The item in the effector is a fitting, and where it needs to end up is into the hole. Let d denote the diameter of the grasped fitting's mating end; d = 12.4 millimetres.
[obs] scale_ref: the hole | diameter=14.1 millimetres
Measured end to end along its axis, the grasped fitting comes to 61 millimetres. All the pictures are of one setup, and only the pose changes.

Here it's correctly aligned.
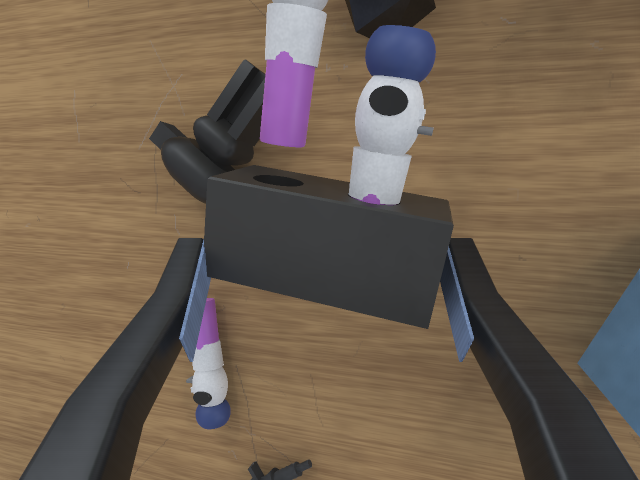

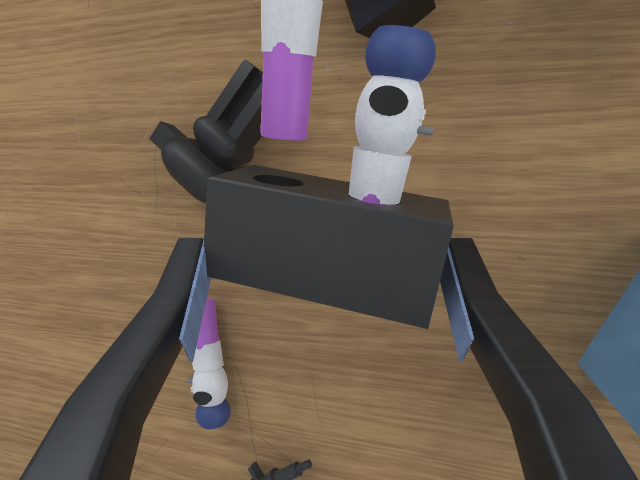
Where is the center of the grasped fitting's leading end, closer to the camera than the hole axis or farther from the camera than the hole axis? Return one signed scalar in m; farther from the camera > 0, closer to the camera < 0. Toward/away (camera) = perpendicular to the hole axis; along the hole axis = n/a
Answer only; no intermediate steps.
-0.0019

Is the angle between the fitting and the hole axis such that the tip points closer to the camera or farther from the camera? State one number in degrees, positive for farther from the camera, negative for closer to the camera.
+1

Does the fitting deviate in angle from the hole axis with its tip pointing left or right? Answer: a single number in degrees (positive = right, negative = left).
+3

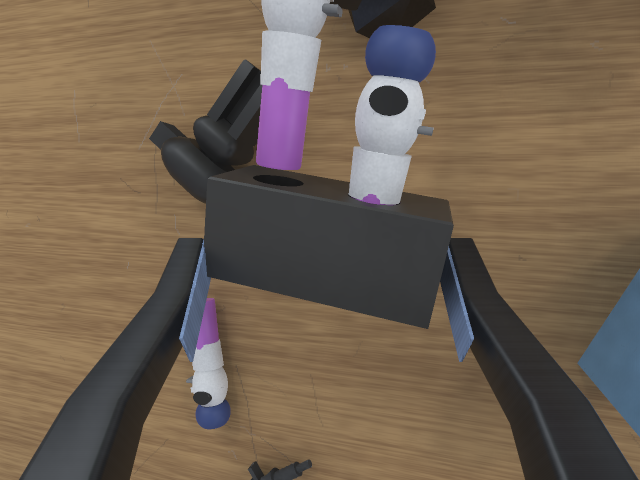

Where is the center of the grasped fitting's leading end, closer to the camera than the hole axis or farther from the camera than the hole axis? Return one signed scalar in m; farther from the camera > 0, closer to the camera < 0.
-0.0003

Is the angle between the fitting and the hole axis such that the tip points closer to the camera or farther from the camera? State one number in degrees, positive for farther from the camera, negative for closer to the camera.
0

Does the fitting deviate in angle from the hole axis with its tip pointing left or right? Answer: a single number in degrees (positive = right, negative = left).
0

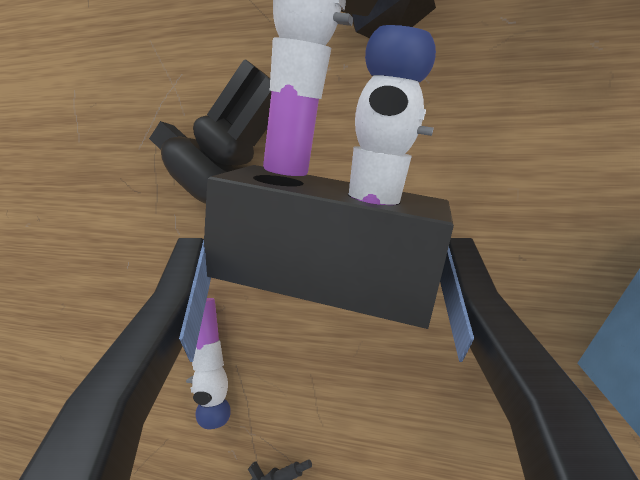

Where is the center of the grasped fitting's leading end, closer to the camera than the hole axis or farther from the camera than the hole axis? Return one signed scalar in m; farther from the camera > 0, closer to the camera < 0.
0.0000

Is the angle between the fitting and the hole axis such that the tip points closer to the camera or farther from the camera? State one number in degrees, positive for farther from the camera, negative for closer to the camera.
+1

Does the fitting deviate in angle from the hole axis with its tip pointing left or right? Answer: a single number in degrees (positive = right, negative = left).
-1

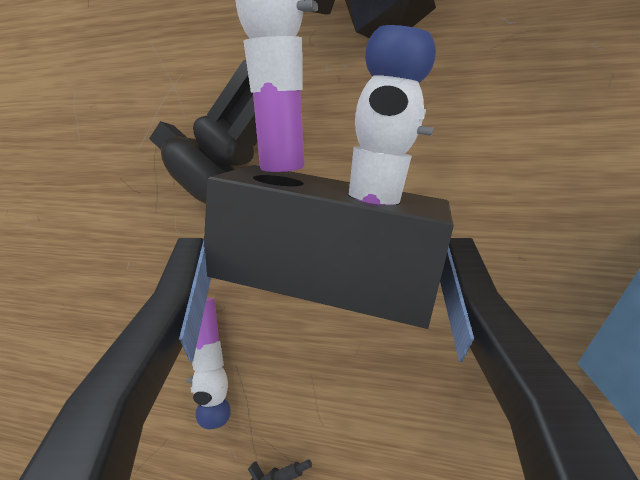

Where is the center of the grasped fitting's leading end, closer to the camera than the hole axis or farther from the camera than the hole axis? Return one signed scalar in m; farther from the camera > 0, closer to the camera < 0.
+0.0013

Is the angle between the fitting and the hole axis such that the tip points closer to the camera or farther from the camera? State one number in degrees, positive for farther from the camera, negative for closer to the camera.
+1

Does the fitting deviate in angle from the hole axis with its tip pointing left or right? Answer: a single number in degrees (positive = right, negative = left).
+11

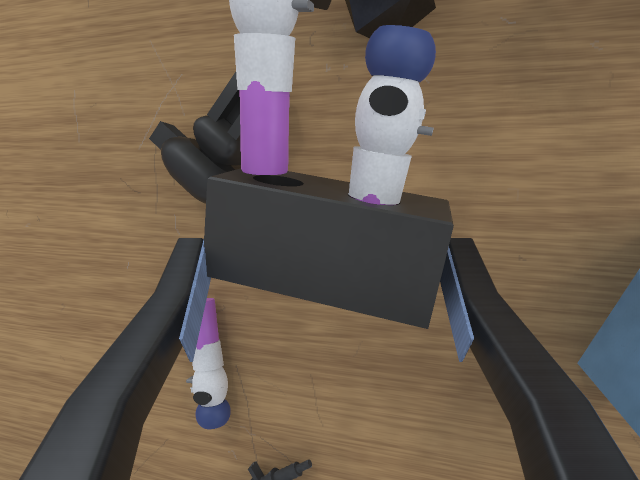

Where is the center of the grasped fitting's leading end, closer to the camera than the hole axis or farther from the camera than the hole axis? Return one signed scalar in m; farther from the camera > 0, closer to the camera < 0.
-0.0038

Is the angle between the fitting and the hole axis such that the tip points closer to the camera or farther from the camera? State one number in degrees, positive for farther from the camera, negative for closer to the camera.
0

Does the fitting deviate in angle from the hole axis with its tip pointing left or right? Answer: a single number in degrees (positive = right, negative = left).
+6

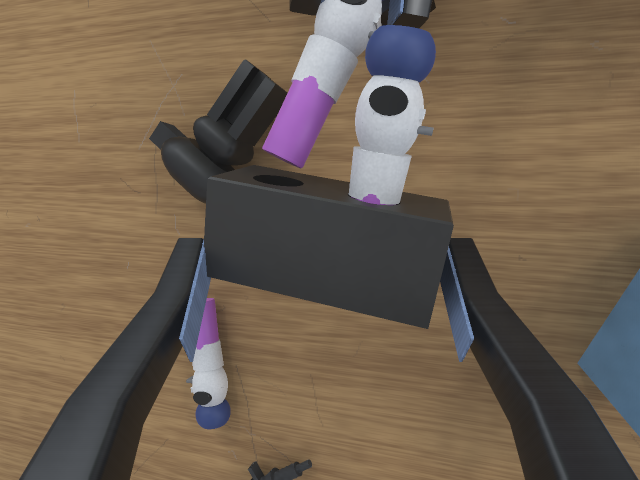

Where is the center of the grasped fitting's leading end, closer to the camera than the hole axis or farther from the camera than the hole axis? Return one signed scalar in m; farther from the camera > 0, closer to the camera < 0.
+0.0021

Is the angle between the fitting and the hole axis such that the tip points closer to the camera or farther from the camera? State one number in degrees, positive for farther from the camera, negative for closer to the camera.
-11

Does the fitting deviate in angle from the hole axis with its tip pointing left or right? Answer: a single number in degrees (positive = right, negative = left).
-19
